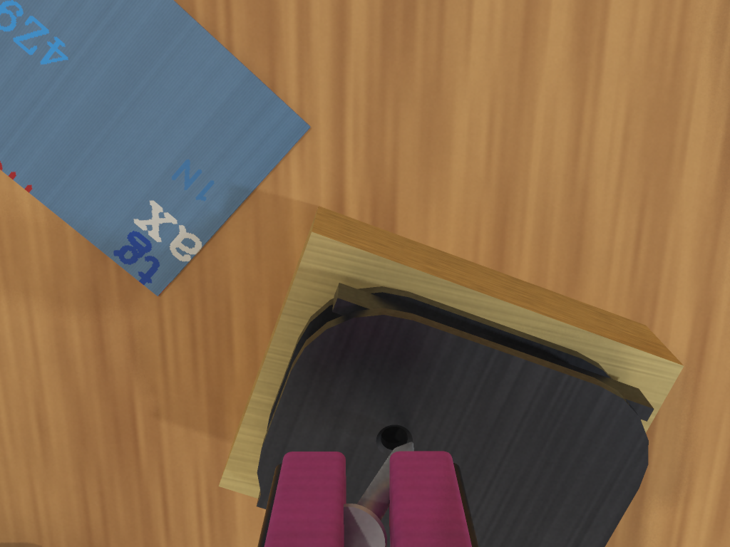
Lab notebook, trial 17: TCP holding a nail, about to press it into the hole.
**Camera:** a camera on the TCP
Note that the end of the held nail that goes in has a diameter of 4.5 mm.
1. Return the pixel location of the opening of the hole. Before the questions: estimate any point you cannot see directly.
(394, 440)
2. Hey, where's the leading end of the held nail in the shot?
(411, 443)
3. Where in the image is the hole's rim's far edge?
(395, 452)
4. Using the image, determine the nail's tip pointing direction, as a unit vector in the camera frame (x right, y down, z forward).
[0.31, -0.18, 0.94]
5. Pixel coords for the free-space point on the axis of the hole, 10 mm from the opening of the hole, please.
(396, 470)
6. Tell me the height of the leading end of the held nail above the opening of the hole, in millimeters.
1.8
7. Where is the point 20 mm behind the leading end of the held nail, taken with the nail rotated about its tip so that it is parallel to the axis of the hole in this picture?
(418, 508)
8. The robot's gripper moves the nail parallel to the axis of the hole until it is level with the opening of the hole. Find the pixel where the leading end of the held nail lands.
(411, 438)
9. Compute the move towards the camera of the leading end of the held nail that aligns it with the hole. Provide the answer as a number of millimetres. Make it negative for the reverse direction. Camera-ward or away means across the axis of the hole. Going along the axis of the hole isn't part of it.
-0.2
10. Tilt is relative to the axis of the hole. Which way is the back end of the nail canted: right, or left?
It's canted left.
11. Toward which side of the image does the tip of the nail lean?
Right
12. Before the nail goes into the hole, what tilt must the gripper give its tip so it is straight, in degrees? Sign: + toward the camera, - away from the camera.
+10°
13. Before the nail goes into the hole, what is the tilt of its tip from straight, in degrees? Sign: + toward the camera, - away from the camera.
-10°
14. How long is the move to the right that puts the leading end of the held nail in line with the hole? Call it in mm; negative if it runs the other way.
-3.3
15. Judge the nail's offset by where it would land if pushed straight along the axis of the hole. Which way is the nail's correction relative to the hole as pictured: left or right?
Left
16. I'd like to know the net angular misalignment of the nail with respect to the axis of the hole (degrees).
19
